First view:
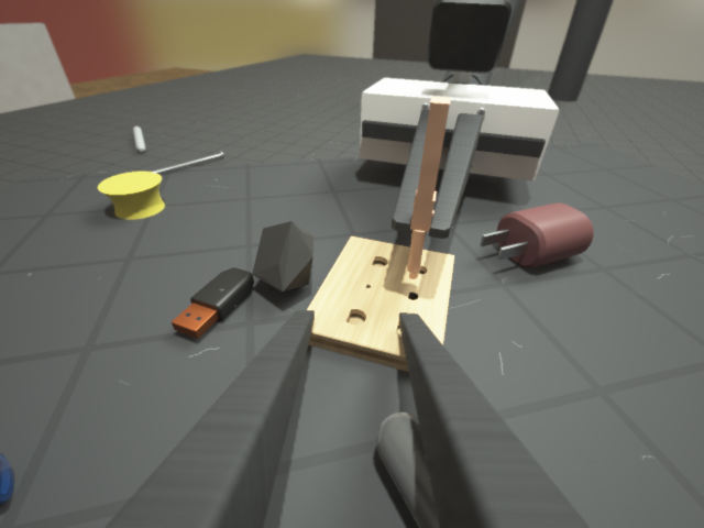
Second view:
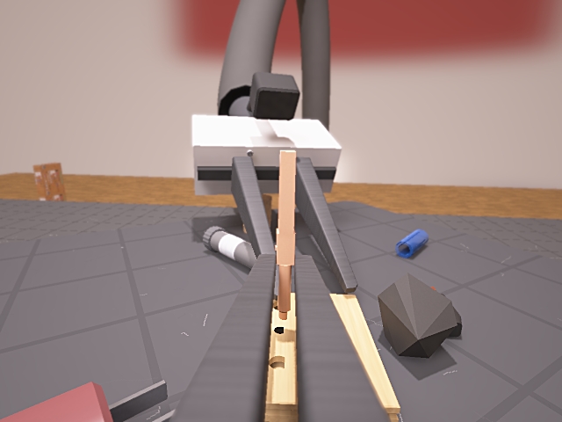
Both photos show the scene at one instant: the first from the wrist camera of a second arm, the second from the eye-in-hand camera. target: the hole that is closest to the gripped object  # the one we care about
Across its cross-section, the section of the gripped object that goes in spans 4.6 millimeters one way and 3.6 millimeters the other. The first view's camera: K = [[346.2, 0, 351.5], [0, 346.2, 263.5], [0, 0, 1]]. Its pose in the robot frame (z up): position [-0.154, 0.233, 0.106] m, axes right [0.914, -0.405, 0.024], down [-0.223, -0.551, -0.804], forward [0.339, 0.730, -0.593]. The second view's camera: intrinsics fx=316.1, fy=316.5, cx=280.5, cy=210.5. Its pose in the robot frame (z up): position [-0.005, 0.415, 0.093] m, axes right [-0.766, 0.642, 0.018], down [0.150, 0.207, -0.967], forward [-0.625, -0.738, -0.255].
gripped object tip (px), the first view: (412, 276)
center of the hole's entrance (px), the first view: (412, 296)
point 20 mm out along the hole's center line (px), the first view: (419, 257)
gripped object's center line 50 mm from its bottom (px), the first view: (430, 161)
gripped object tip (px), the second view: (283, 317)
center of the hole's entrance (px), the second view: (279, 330)
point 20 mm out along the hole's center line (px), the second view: (280, 288)
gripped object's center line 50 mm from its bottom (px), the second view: (286, 200)
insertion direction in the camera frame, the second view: [-0.02, 0.97, 0.26]
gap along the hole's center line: 8.3 mm
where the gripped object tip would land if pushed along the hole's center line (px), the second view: (283, 334)
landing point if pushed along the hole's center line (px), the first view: (410, 291)

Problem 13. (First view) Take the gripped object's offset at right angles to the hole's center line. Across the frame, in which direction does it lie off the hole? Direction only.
left

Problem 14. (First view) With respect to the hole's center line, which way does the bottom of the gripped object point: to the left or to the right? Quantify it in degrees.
0°

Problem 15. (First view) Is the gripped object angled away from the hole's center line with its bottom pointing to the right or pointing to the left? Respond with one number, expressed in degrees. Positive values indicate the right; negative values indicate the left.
0

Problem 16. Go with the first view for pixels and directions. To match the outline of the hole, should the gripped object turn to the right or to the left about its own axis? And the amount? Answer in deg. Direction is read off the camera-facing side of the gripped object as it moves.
Can't tell exactly from this view: probably between 23° left and 12° right. I'd look again from closer, or from another side.

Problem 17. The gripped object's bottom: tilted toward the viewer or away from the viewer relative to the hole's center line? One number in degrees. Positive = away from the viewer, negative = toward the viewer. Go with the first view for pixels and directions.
2

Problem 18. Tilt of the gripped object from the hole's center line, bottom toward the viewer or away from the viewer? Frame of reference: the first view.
away

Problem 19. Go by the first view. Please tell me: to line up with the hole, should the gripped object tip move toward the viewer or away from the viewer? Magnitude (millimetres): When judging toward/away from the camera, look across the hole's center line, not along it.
toward, 3.0 mm

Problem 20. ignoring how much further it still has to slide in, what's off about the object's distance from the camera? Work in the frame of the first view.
it's too far
